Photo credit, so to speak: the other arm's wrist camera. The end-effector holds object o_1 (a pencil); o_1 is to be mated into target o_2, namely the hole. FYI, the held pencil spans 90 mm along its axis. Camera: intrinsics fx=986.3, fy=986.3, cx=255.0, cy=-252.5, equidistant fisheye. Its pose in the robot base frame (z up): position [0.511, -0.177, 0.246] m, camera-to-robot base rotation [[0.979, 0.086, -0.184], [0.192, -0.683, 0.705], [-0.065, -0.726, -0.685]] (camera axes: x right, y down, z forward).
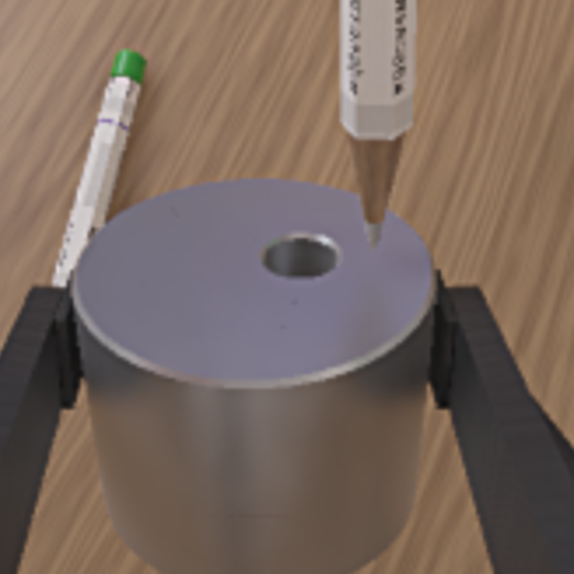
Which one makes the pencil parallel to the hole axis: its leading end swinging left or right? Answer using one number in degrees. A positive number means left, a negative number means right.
0

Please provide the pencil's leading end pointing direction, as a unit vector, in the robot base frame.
[0.09, -0.60, -0.79]

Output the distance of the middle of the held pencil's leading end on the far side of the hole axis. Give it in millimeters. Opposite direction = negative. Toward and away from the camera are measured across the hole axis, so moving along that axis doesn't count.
-2.0

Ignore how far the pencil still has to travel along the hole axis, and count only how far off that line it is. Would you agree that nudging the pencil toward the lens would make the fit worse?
Yes

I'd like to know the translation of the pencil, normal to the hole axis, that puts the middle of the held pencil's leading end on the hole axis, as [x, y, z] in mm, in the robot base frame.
[-9.8, 0.2, -1.2]

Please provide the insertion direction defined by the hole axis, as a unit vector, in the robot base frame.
[0.09, -0.60, -0.79]
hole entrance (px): [300, 255]
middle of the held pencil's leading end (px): [373, 247]
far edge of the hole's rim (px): [302, 235]
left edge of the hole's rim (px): [263, 254]
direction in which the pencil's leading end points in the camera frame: [0.02, 0.99, 0.10]
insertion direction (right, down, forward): [0.02, 0.99, 0.10]
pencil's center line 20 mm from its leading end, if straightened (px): [376, 118]
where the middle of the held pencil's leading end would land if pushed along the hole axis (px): [372, 263]
